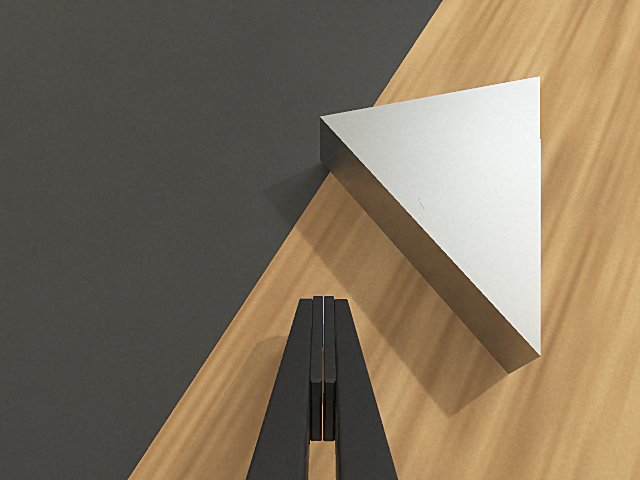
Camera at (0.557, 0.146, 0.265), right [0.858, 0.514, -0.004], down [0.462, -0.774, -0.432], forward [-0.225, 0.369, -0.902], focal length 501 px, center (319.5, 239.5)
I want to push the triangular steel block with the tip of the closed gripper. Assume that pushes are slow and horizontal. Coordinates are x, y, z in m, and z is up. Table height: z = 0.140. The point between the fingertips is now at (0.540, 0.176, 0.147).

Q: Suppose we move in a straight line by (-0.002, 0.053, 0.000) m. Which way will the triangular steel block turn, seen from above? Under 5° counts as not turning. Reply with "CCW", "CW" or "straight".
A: CW

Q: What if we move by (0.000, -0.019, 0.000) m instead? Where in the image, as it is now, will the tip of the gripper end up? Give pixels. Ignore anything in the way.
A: (280, 392)
